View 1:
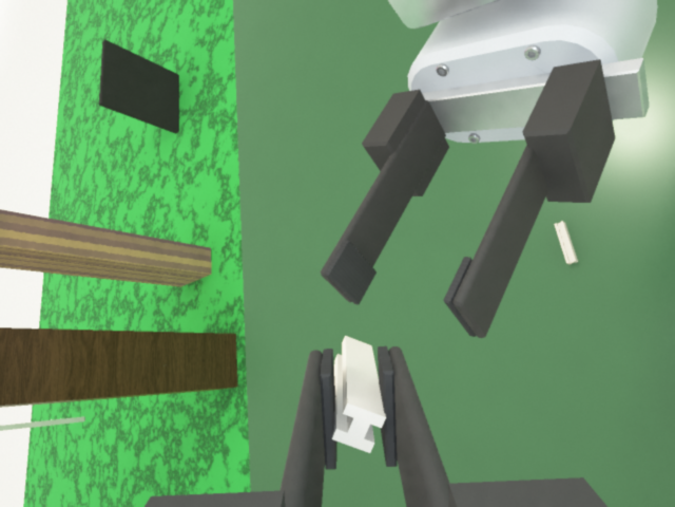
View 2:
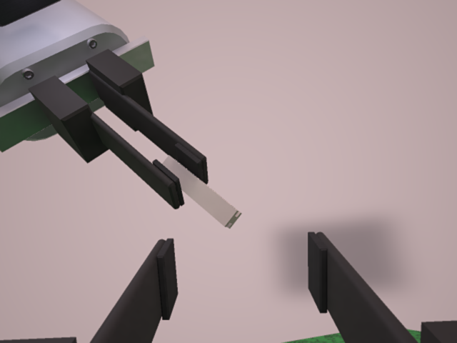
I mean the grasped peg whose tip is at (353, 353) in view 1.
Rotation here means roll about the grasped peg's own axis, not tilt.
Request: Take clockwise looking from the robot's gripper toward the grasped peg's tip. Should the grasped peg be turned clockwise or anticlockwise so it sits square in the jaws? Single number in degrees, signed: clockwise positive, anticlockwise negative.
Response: -25
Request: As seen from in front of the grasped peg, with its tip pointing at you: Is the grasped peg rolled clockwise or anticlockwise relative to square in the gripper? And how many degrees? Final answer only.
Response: 25 degrees anticlockwise
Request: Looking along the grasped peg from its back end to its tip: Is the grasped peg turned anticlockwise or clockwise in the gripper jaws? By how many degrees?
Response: 25 degrees clockwise
